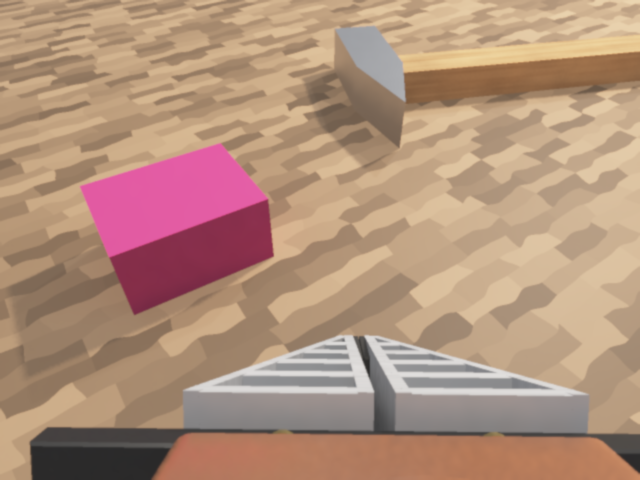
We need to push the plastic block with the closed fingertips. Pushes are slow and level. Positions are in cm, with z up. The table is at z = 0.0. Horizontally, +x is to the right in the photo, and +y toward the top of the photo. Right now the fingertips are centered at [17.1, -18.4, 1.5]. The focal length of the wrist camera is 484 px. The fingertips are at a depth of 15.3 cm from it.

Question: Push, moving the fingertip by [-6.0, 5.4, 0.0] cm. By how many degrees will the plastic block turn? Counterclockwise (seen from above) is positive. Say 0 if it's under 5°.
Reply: 0
